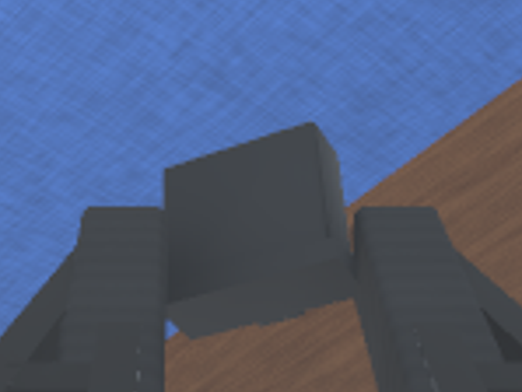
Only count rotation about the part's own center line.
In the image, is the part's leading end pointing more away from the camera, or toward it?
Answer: away

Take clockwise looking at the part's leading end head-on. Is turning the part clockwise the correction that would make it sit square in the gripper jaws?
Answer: no

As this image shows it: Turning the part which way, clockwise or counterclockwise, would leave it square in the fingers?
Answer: clockwise

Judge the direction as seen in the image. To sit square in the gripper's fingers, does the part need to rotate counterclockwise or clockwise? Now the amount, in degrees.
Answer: clockwise, 27°
